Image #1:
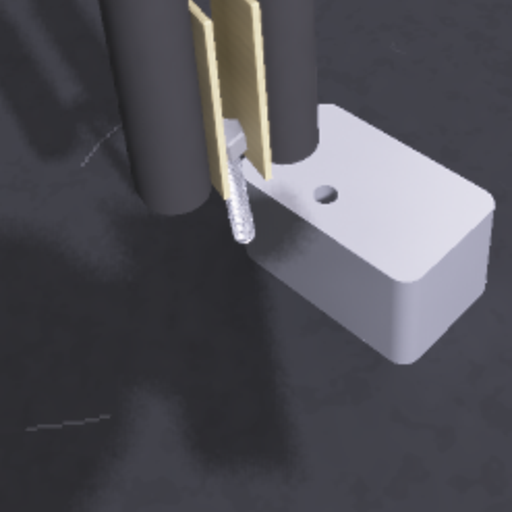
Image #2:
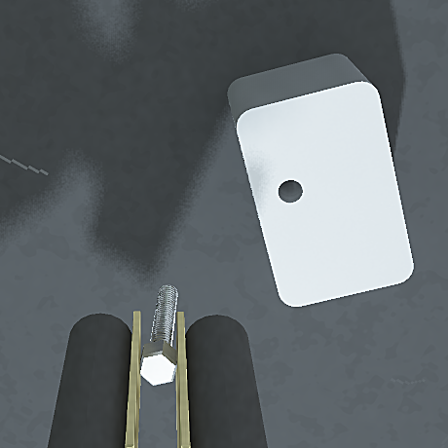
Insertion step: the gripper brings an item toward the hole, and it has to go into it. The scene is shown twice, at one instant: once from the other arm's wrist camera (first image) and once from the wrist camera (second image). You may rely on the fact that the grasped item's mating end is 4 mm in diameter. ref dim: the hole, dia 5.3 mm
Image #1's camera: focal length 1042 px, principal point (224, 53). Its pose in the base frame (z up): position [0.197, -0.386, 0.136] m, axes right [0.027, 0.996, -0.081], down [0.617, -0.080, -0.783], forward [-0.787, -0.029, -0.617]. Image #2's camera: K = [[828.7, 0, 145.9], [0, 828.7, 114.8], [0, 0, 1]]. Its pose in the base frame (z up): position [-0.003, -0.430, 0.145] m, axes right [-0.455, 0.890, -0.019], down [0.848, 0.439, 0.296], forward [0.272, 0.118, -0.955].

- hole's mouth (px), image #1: (325, 194)
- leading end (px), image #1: (244, 234)
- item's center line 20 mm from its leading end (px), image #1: (228, 157)
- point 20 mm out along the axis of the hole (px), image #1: (323, 122)
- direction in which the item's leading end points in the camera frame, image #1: [0.15, 0.75, 0.64]
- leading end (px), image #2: (168, 293)
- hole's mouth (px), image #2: (290, 191)
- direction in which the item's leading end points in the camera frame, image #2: [0.09, -0.30, 0.95]
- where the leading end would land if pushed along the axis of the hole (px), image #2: (167, 253)
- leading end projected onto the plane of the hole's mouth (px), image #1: (250, 298)
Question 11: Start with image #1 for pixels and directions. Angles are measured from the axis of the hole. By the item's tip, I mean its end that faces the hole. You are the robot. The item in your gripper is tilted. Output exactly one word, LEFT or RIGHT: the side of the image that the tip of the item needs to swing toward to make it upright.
LEFT
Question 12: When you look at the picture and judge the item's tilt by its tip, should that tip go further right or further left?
The tip should go further left.
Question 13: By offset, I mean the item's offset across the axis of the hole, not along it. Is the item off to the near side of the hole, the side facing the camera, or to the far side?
near
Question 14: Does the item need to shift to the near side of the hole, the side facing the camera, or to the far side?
far
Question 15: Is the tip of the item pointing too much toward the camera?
No
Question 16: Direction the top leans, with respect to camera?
Toward the camera.
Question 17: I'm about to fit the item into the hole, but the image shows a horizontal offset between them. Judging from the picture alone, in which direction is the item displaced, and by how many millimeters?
Left, 16 mm.
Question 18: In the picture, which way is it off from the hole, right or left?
left
